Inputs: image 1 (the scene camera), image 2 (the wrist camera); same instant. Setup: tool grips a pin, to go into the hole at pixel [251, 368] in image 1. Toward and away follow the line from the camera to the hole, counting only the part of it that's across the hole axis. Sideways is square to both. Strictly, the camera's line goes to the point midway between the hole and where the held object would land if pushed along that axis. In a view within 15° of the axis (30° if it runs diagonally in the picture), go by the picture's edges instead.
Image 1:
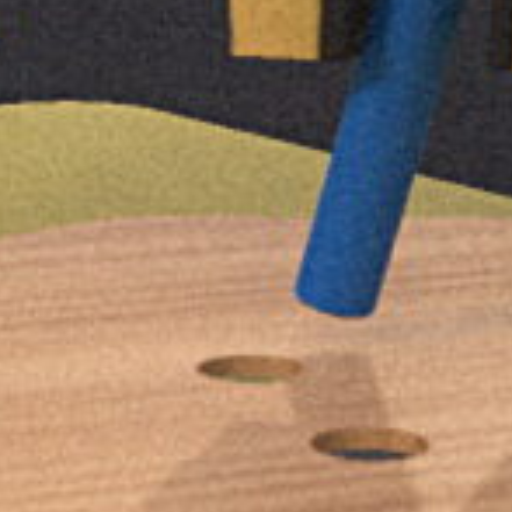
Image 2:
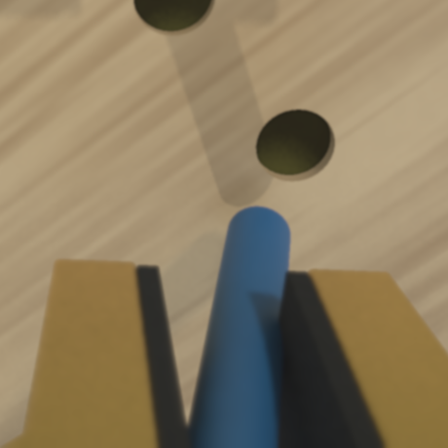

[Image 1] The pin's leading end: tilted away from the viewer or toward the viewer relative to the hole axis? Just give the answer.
away

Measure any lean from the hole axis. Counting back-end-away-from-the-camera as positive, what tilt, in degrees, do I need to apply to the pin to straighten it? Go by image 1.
4 degrees

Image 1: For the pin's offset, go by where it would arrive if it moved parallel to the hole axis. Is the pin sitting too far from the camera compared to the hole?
Yes

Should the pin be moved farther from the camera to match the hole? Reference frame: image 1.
No

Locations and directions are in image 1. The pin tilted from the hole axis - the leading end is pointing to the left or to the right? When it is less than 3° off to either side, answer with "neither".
left

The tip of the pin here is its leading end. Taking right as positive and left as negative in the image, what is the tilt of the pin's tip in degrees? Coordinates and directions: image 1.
-14°

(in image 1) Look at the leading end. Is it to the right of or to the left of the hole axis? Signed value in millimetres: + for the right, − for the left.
6

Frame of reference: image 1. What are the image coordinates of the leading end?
[332, 304]

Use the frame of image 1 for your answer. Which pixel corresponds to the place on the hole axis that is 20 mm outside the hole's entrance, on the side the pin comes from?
[255, 105]

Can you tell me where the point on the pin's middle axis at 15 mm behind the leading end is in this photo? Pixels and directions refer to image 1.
[385, 121]

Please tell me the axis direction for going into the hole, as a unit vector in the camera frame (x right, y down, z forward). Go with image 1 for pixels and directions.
[0.01, 0.95, 0.32]

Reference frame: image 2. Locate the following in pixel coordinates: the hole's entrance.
[295, 145]

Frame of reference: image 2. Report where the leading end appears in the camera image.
[259, 232]

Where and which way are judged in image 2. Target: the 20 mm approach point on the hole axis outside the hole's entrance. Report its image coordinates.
[350, 232]

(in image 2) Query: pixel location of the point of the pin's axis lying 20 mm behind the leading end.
[245, 333]

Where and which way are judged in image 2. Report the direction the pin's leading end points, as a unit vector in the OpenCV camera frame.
[0.30, -0.31, 0.90]

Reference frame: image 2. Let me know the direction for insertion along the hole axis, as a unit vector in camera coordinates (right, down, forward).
[0.05, -0.33, 0.94]

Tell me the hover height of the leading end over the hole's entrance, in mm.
3

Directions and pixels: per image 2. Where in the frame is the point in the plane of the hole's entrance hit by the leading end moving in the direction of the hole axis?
[252, 218]

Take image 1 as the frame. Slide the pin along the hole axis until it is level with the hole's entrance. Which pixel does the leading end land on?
[331, 345]
